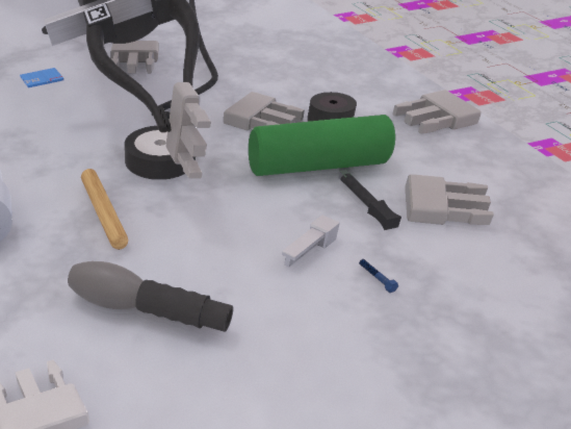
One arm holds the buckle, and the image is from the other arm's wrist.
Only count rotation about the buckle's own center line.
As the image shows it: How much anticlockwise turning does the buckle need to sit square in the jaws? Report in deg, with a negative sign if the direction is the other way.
+20
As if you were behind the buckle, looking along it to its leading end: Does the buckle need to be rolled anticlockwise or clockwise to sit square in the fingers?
Clockwise
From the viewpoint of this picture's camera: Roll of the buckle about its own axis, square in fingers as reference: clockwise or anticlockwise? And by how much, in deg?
20° clockwise
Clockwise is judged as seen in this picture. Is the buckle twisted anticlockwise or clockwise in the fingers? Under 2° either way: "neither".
Clockwise
